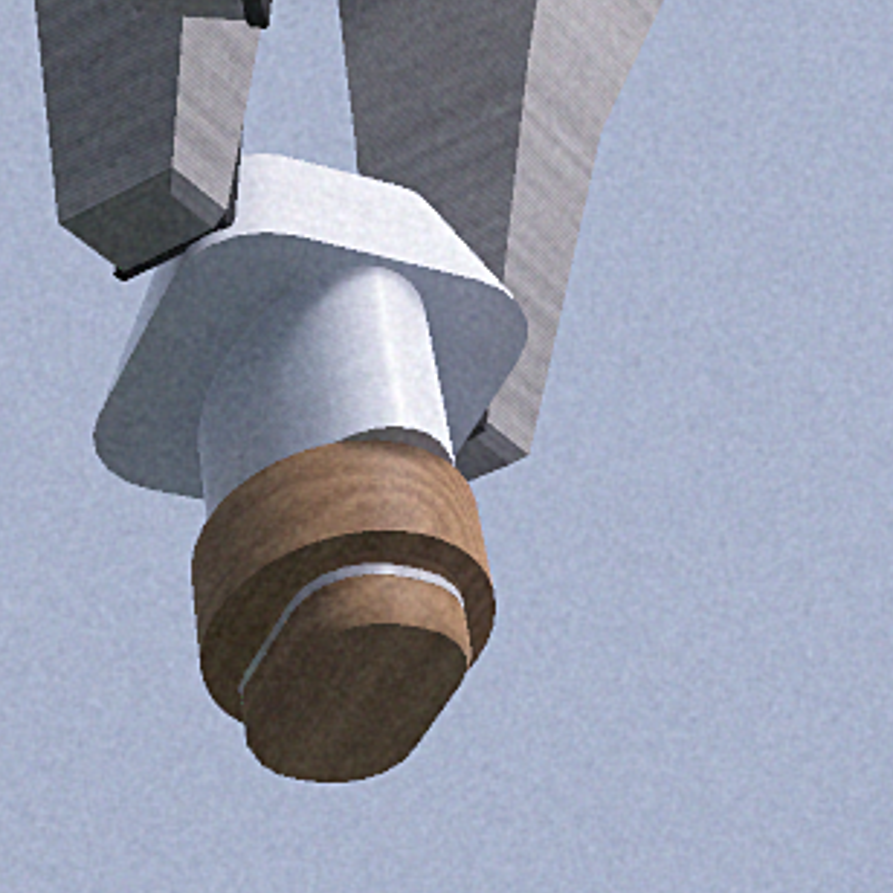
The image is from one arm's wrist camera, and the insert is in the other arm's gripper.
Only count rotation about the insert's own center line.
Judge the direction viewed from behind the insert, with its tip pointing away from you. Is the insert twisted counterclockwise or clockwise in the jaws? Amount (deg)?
Clockwise, 28 deg

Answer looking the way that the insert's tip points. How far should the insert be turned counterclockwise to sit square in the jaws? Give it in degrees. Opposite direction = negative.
28

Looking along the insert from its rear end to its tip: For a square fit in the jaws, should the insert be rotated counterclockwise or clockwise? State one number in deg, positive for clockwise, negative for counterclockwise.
-28

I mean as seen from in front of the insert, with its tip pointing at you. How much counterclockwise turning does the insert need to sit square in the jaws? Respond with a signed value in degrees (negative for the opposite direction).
-28

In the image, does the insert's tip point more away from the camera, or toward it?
Toward
